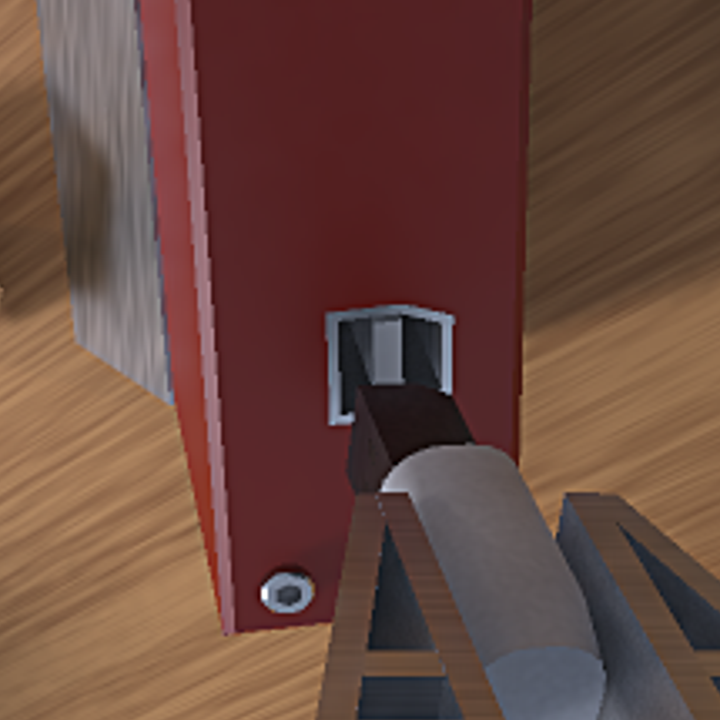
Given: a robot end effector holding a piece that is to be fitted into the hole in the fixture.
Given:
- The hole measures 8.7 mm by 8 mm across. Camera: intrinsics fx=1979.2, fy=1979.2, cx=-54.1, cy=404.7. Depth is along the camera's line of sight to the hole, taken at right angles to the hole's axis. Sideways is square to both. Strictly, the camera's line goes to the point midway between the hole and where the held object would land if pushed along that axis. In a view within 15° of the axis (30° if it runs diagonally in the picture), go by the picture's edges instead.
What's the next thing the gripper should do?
Swing the piece's back end 2 degrees left and 3 degrees towards the camera, pivoting on its leading end. Twist it 8 degrees counterclockwise, as seen from its back end. Move the piece 1 mm right and 2 mm towards the camera. Then push it straight in.
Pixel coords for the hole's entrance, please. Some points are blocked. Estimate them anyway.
(390, 362)
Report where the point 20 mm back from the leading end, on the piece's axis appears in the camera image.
(473, 594)
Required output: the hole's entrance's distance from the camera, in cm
15.8 cm
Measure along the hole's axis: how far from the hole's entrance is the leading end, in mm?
6 mm
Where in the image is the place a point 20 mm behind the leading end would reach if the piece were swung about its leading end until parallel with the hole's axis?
(459, 588)
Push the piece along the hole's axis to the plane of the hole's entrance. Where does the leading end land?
(382, 384)
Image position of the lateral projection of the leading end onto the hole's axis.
(406, 402)
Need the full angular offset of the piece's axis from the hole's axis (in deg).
3
